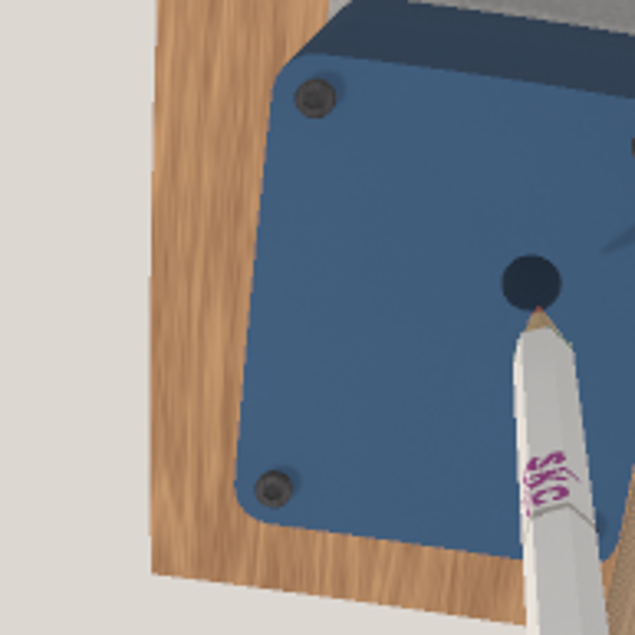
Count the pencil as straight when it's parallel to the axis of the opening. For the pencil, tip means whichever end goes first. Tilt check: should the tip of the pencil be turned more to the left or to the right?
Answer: right
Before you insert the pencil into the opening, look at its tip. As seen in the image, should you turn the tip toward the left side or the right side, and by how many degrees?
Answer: The right side, 4.4 degrees
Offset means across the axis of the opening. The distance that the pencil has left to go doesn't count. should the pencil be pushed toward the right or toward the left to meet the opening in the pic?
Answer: toward the left
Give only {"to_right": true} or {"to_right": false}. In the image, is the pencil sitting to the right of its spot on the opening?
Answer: {"to_right": true}
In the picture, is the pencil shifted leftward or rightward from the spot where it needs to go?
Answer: It's shifted rightward.
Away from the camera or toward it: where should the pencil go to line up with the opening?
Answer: Toward it
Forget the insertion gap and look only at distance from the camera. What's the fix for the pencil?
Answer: Move it toward the camera.
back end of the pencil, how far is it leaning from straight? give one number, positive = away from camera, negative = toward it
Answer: +2.8°
